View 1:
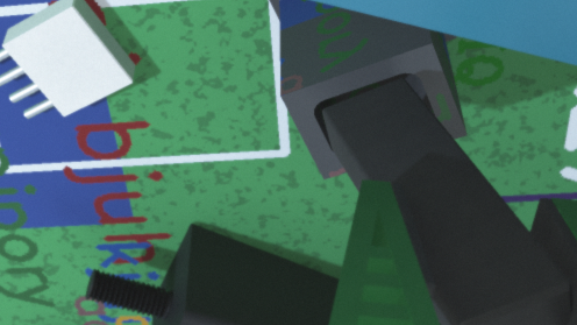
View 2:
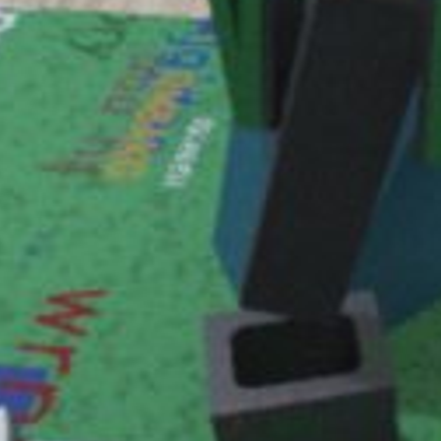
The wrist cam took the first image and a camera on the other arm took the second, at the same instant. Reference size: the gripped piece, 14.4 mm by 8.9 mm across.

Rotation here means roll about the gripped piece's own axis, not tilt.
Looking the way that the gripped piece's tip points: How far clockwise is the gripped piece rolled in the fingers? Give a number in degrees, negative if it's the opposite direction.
-22
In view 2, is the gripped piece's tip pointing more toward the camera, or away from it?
away
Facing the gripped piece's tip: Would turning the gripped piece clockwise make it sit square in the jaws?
no
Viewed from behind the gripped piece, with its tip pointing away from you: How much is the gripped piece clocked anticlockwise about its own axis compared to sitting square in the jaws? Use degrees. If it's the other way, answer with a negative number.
22
